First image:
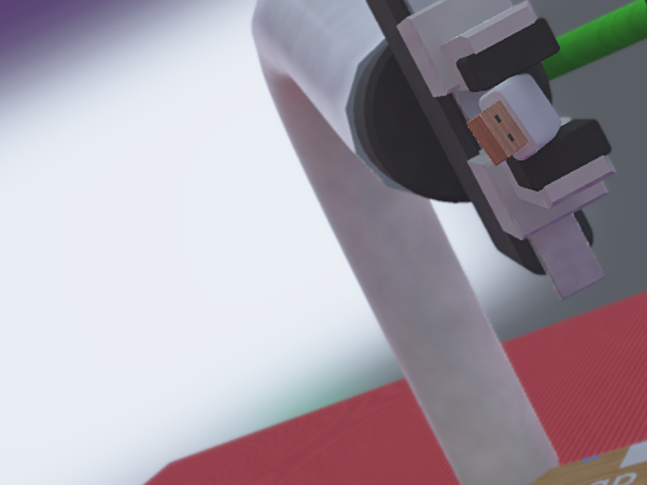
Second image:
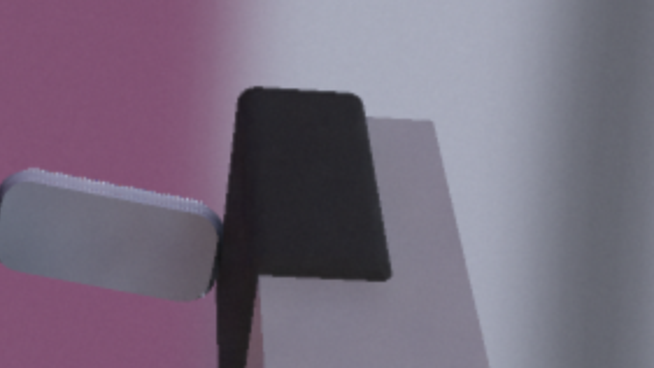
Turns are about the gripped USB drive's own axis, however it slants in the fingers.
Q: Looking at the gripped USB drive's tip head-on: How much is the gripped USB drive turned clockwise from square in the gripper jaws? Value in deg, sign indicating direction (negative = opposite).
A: -8

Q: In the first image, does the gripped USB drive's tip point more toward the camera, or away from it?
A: toward

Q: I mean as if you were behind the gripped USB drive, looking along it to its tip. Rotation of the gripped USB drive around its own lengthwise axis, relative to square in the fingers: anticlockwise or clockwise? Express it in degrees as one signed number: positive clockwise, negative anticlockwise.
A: 8
